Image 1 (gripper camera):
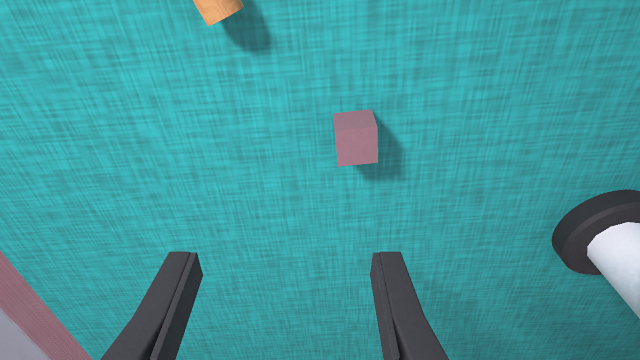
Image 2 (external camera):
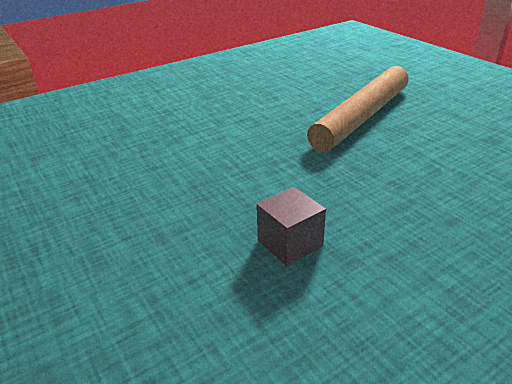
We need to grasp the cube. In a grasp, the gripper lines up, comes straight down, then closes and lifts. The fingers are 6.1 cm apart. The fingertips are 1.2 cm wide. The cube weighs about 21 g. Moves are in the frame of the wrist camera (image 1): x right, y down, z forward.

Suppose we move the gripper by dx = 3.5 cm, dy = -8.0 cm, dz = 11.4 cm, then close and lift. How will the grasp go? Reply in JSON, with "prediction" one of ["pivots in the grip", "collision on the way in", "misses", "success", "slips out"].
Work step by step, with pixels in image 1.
Open fingertips: (309, 105) and (398, 106)
Their height above the table: 1.5 cm
Way in: clear.
Between the pads: nothing. They close 0.2 cm to the side of it.
Answer: {"prediction": "misses"}

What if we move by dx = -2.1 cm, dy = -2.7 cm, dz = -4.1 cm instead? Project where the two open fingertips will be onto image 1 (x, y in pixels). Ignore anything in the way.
(56, 190) and (309, 191)

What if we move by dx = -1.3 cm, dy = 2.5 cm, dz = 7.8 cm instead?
(224, 274) and (329, 274)

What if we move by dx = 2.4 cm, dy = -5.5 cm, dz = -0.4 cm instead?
(266, 105) and (441, 107)

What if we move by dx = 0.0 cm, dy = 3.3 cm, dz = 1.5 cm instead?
(213, 337) and (365, 336)
